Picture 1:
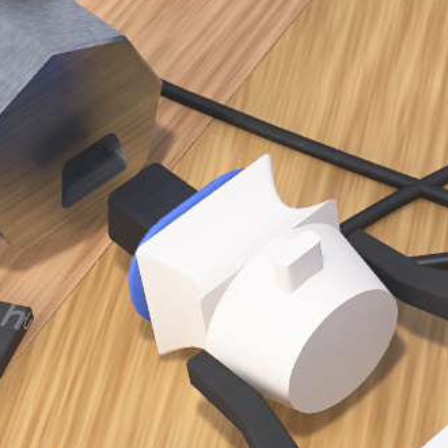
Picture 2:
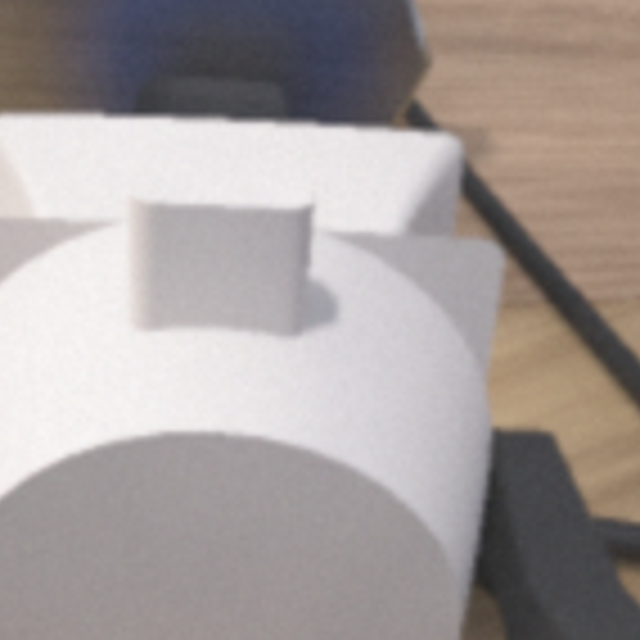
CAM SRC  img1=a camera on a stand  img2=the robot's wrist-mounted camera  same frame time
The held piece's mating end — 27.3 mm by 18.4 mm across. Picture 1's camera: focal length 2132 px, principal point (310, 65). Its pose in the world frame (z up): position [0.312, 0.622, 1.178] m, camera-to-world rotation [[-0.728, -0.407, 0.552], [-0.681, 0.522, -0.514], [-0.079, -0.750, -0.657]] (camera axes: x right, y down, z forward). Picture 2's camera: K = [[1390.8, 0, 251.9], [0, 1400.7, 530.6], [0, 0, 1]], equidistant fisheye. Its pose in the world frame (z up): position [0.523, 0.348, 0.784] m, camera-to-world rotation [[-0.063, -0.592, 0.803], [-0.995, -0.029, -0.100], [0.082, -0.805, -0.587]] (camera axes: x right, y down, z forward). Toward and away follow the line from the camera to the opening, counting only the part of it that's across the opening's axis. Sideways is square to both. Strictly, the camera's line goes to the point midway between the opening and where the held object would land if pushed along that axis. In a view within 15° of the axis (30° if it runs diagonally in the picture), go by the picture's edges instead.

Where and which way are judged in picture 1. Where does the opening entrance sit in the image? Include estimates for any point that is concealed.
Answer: (92, 168)
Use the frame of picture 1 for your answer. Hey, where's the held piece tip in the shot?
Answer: (136, 196)
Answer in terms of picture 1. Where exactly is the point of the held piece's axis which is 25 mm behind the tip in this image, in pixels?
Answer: (187, 235)
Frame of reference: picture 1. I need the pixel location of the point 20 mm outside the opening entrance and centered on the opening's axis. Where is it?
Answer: (131, 197)
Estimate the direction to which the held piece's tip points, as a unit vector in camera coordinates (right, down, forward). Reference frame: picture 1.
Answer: [-0.68, -0.44, 0.58]
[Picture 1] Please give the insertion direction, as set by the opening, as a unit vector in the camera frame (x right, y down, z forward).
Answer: [-0.68, -0.44, 0.58]
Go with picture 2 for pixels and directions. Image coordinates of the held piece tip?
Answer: (222, 196)
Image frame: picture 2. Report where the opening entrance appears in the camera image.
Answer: (209, 135)
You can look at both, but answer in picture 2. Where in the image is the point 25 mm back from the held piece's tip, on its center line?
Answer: (218, 271)
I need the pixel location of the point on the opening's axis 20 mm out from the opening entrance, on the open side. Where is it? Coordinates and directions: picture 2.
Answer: (205, 183)
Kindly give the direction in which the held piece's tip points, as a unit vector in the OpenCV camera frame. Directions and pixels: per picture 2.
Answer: [0.00, -0.59, 0.81]
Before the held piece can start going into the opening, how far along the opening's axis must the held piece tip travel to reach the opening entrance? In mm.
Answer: 18.7 mm
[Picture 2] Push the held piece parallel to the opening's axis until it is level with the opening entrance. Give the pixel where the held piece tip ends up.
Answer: (224, 150)
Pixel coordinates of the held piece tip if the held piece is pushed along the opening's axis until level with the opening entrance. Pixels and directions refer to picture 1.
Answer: (99, 169)
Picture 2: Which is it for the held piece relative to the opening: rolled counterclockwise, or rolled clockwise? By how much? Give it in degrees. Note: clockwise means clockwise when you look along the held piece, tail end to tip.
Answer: 1.7° counterclockwise
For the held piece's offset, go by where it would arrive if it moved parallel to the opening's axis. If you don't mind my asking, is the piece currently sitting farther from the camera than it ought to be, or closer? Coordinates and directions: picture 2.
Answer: farther
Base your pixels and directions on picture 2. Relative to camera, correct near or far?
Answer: Near
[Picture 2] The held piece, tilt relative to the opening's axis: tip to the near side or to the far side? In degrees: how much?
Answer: 0.0°
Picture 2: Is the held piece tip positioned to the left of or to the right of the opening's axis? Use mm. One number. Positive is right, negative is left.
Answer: 2.4
